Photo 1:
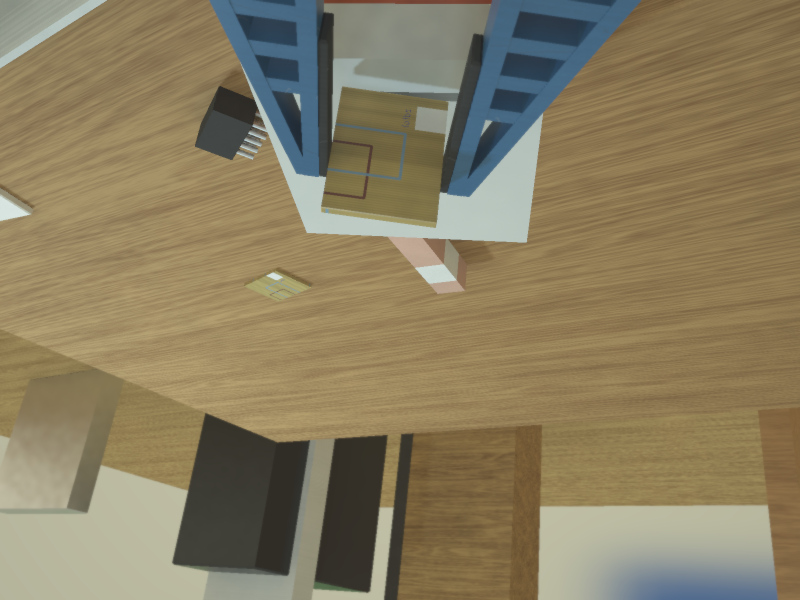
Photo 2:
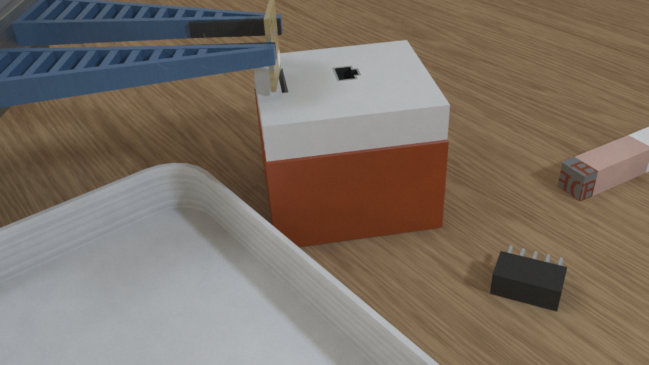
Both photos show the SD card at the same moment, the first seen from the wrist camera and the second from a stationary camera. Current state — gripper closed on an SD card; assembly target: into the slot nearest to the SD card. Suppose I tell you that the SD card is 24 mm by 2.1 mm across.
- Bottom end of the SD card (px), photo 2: (276, 79)
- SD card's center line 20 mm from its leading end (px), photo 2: (271, 35)
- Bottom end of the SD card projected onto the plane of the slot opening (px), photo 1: (396, 87)
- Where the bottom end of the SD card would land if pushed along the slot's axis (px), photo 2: (276, 85)
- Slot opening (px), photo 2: (282, 80)
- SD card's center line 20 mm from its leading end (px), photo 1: (385, 170)
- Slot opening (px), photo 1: (416, 96)

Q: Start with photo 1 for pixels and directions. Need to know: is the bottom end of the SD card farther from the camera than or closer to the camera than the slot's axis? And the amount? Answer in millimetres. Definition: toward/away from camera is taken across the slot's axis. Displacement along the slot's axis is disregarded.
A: 2.1 mm closer

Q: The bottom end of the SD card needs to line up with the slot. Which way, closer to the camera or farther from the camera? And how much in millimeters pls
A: 2.1 mm farther
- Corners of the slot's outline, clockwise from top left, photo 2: (276, 68), (282, 68), (288, 92), (282, 93)
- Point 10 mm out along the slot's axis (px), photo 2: (280, 59)
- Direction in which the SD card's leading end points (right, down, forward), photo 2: [0.04, 0.81, 0.58]

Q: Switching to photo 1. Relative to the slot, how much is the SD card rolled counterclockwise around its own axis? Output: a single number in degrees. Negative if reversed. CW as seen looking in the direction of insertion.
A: -10
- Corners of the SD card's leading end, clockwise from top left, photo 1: (342, 85), (448, 101), (447, 107), (341, 91)
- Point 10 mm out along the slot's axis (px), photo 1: (411, 131)
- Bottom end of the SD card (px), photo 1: (395, 96)
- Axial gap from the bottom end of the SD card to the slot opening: 2.6 mm
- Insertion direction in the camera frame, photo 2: [0.04, 0.81, 0.58]

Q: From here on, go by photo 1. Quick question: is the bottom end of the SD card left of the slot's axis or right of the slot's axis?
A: Left

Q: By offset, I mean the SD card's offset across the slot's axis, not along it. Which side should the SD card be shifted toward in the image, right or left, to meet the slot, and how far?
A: Right, 4.7 mm
